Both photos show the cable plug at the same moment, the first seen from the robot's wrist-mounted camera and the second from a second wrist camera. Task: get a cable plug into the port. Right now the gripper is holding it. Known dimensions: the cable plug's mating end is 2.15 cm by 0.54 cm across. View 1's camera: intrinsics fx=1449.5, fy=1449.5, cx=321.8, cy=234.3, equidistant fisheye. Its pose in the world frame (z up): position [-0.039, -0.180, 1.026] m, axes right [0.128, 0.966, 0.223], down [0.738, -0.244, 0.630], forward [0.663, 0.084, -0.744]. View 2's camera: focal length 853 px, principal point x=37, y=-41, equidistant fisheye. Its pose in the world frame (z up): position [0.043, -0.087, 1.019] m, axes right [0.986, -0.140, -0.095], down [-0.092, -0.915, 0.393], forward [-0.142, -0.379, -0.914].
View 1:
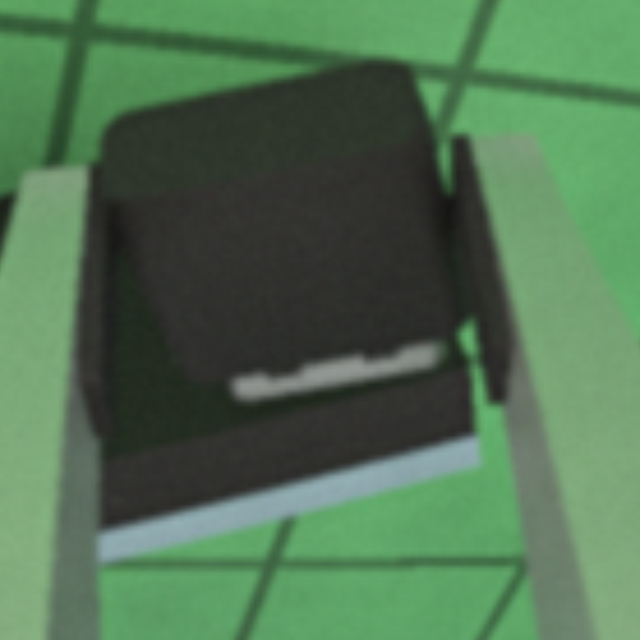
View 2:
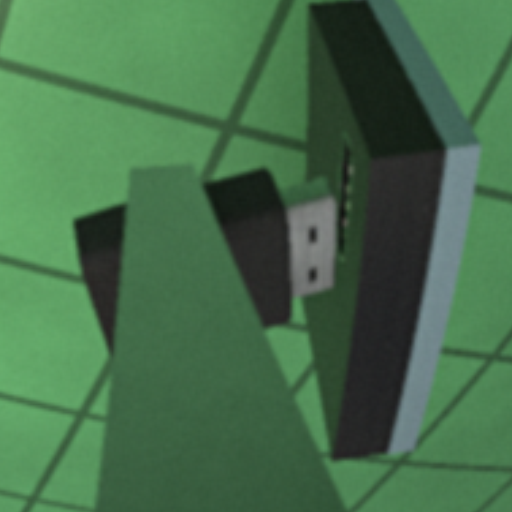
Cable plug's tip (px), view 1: x=337, y=361
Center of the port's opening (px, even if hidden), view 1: x=278, y=322
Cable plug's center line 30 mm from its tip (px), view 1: x=268, y=161
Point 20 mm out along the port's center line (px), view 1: x=247, y=178
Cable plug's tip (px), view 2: x=329, y=234
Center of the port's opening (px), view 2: x=344, y=199
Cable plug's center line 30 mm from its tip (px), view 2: x=123, y=289
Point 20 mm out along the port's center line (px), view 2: x=217, y=212
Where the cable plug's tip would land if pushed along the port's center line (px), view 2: x=362, y=230
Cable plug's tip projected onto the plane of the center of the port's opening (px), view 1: x=342, y=393

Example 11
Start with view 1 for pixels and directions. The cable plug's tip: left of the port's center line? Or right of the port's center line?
Right

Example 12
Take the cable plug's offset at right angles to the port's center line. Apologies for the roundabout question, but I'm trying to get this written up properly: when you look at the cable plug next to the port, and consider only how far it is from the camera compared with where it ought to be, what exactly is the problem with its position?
It's too close to the camera

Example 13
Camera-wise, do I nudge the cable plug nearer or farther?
farther

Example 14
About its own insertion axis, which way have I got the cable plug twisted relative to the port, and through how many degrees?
Clockwise, through 10 degrees.

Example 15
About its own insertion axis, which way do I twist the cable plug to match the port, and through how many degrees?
Counterclockwise, through 10 degrees.

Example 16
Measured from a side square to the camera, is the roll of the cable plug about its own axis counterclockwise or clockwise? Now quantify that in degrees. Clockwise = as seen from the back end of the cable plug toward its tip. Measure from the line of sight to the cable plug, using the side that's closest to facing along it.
Clockwise, 11°

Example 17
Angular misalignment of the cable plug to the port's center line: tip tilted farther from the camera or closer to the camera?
Farther

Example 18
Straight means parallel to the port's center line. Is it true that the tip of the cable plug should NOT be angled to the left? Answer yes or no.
no

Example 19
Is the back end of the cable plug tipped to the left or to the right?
left
